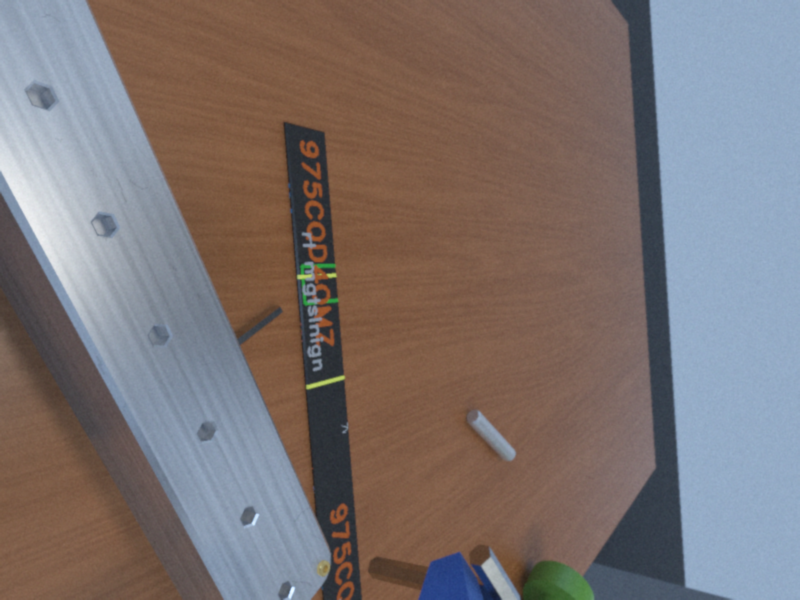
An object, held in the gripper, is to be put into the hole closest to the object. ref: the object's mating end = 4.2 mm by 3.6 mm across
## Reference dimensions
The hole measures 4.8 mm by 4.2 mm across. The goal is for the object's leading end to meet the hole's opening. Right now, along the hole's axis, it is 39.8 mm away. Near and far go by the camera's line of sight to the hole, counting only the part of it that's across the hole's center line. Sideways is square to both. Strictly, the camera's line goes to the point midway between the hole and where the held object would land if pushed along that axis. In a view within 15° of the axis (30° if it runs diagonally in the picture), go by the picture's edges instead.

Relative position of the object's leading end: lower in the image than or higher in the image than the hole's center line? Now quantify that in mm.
1.4 mm lower

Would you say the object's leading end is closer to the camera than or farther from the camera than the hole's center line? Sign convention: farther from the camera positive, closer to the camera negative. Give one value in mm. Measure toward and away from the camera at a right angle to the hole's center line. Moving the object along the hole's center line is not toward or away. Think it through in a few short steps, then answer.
Tip at (373, 567), hole at (249, 516)
Gap along the axis ≈ 39.8 mm
Pushed straight in, it lands at (254, 525)
Its miss has a component of 8.2 px farther from the camera
Scale that way ≈ 3.01 px/mm
Offset = 8.2 / 3.01 = 2.7 mm
=> 2.7

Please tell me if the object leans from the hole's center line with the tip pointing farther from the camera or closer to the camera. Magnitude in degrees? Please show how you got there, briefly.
If it were straight, the object would be seen about 53° from end-on
It's seen about 48° from end-on
Its rear end leans 53 - 48 = 5° closer to the camera, so its tip points farther from the camera
=> 5° farther

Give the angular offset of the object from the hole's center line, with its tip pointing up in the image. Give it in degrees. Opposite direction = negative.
-5

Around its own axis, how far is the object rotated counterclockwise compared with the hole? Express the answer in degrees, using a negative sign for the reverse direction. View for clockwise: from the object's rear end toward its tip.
8

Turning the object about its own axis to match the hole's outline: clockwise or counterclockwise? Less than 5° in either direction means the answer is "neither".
Clockwise
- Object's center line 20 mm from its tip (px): (452, 584)
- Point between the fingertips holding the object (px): (466, 582)
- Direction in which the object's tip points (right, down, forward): [-0.76, 0.16, 0.63]
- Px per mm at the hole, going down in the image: 4.4
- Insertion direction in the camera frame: [-0.79, 0.04, 0.61]
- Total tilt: 7°
